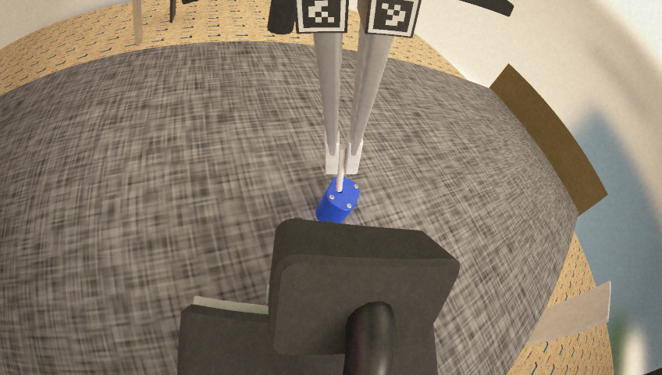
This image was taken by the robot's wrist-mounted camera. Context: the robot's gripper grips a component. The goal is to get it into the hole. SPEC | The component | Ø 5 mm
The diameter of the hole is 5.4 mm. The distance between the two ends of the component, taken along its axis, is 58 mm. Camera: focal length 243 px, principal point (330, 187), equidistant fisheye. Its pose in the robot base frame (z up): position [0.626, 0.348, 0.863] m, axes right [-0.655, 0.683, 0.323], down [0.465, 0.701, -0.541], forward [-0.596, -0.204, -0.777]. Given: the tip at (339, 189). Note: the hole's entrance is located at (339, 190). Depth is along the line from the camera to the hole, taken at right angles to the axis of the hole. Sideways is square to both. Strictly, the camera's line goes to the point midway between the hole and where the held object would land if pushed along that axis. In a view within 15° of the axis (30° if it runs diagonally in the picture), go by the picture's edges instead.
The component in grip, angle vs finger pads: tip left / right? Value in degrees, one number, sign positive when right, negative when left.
0
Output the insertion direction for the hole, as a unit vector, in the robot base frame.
[0.00, 0.00, -1.00]
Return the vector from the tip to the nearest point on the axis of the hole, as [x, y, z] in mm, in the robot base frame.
[-2.6, 0.3, 0.0]
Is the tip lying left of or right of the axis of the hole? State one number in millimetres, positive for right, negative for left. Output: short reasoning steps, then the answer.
Tip at (339, 189), hole at (339, 190)
Gap along the axis ≈ 4.0 mm
Pushed straight in, it lands at (337, 192)
Its miss has a component of 1.2 px left
Scale that way ≈ 1.19 px/mm
Offset = 1.2 / 1.19 = 1.0 mm
Answer: -1.0
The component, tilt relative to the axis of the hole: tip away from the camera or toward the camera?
Away
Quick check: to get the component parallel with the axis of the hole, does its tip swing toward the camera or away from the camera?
Toward
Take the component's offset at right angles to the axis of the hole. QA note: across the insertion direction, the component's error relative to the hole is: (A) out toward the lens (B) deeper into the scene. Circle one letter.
A
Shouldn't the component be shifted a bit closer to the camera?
No
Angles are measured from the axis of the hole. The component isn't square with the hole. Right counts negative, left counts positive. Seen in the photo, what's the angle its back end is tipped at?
12°
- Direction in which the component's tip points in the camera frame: [-0.01, 0.46, 0.89]
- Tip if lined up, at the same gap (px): (341, 188)
